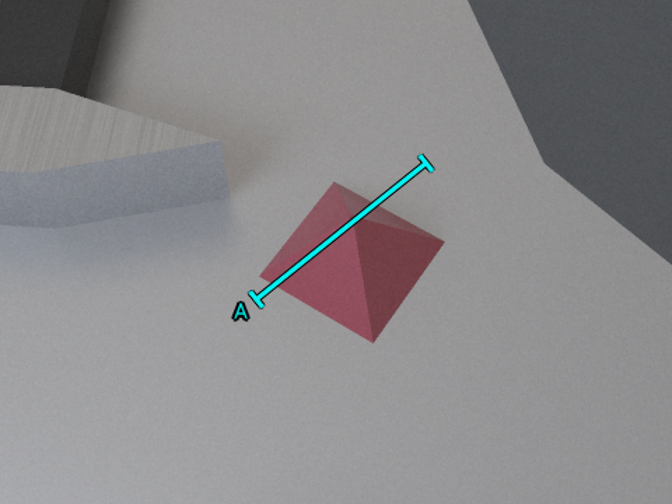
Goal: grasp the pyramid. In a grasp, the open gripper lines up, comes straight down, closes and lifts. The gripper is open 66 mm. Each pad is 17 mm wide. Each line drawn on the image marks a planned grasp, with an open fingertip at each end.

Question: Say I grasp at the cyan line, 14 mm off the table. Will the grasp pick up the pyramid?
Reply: No.
